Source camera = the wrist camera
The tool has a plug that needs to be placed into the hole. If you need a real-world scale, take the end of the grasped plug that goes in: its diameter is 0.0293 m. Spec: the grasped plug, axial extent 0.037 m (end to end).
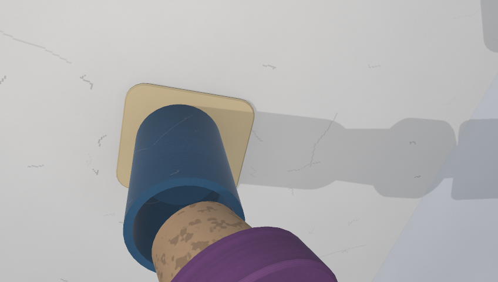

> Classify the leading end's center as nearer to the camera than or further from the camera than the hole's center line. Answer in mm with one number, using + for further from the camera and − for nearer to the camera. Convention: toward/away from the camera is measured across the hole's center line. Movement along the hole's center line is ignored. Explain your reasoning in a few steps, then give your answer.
Leading end at (196, 241), hole at (185, 230)
Gap along the axis ≈ 6.8 mm
Pushed straight in, it lands at (194, 226)
Its miss has a component of 2.4 px nearer to the camera
Scale that way ≈ 2.79 px/mm
Offset = 2.4 / 2.79 = 0.9 mm
Final answer: -0.9

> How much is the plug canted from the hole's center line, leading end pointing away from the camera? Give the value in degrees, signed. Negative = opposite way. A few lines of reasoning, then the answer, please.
Leading end at (196, 241)
10 mm back along its center line: (211, 263)
If it were straight, that would be at (199, 266)
The difference has a component of 0.7 px further from the camera
At about 3.01 px/mm, that's 0.7 / 3.01 = 0.2 mm
Its back end leans asin(0.2 / 10) = 1° that way, so its leading end points nearer to the camera
Final answer: -1

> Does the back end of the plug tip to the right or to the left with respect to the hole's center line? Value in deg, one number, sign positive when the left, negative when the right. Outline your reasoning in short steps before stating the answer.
Leading end at (196, 241)
10 mm back along its center line: (211, 263)
If it were straight, that would be at (199, 266)
The difference has a component of 12.5 px to the right
At about 3.93 px/mm, that's 12.5 / 3.93 = 3.2 mm
Its back end leans asin(3.2 / 10) = 19° that way, so its leading end points to the left
Final answer: -19

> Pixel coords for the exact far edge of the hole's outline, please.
(189, 269)

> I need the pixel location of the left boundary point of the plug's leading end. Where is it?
(152, 257)

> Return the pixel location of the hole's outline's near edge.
(181, 185)

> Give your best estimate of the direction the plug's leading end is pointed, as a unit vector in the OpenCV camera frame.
[-0.49, -0.39, 0.78]

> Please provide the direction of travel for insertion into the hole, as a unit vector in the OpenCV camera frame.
[-0.19, -0.42, 0.89]

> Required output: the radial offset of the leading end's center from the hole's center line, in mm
2.8
